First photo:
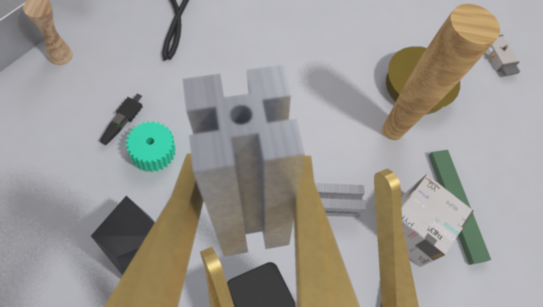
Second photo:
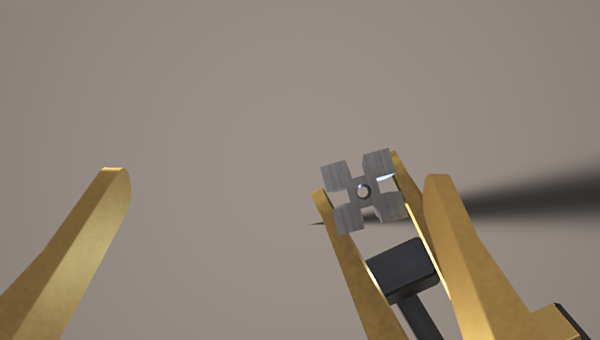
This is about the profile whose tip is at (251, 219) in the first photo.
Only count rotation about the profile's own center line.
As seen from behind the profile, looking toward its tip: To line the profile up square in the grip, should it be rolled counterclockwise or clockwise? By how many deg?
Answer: 12° clockwise
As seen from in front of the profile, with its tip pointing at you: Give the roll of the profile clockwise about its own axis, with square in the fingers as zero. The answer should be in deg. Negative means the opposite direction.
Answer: 12
